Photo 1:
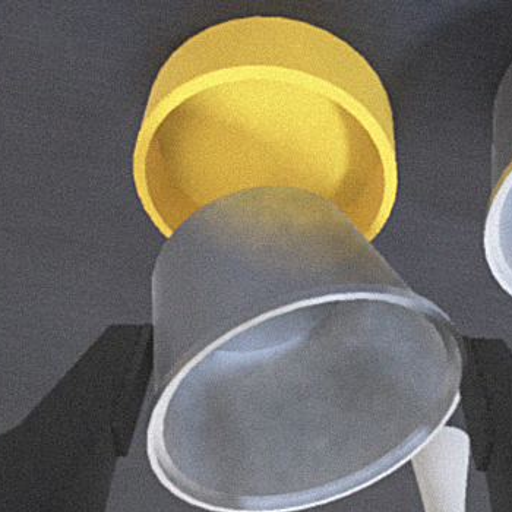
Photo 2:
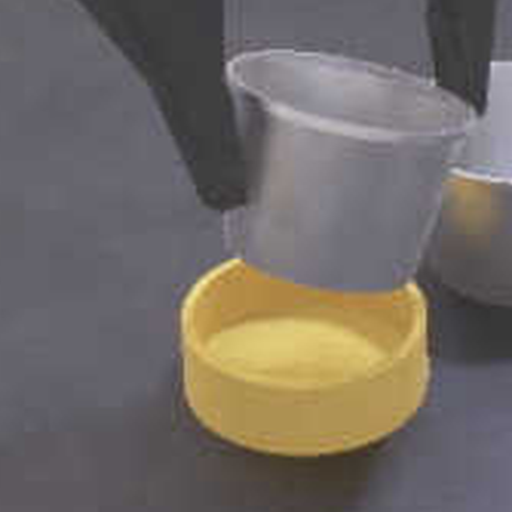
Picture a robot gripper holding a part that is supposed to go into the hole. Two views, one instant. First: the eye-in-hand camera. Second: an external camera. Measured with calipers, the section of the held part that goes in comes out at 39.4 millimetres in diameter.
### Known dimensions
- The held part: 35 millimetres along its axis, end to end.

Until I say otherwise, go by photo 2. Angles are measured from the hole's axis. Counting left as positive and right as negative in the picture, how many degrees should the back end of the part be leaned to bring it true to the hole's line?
13°
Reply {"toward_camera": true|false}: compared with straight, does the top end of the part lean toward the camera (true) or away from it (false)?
{"toward_camera": false}
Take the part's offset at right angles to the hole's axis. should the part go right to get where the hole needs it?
no
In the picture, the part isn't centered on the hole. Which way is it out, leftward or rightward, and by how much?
Rightward, 3 mm
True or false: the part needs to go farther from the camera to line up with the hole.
True
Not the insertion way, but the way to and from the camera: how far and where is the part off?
6 mm too close to the camera
